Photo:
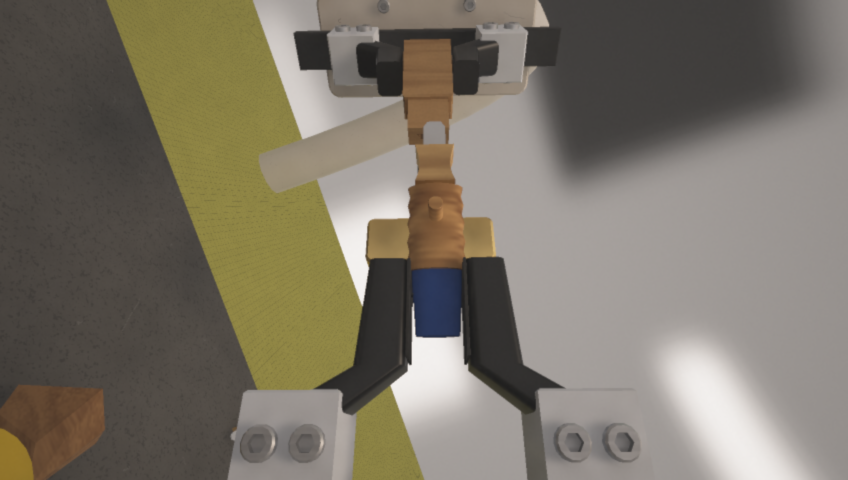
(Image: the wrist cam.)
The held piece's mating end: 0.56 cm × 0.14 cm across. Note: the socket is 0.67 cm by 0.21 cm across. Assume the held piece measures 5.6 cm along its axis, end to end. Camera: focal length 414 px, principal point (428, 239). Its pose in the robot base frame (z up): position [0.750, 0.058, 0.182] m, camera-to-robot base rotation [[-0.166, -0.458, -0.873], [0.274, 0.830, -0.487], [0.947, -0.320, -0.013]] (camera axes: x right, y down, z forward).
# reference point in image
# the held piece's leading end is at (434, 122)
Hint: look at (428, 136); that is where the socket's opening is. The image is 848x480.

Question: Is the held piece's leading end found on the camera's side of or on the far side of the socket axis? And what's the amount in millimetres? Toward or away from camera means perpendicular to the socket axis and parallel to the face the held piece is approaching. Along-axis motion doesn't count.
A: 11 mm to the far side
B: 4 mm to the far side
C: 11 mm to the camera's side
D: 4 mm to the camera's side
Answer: C

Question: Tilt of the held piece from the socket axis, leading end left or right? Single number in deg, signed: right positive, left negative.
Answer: 0

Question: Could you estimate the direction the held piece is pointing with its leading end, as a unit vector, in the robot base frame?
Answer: [0.04, -0.96, 0.28]

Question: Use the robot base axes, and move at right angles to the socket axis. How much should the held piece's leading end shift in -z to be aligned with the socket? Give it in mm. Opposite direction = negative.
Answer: 3

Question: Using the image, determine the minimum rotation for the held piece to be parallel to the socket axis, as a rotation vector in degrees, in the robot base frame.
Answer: [0, -1, -2]

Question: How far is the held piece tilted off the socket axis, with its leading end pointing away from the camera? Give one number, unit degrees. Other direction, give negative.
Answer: -2

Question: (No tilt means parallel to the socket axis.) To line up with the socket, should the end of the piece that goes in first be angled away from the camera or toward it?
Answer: away

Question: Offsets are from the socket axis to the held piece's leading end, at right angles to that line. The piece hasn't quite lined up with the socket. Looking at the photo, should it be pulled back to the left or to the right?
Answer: It should be pulled back to the left.

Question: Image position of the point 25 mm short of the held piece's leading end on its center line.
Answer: (435, 205)

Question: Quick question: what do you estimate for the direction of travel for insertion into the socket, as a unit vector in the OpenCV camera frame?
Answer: [-0.01, -0.88, 0.47]

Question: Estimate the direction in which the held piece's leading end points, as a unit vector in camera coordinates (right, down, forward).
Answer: [-0.01, -0.90, 0.43]

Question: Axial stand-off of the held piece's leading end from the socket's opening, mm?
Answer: 5 mm

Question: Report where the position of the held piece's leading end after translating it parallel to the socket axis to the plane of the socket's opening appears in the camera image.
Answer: (433, 108)

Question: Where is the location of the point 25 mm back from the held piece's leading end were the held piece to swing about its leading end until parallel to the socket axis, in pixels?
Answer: (435, 203)
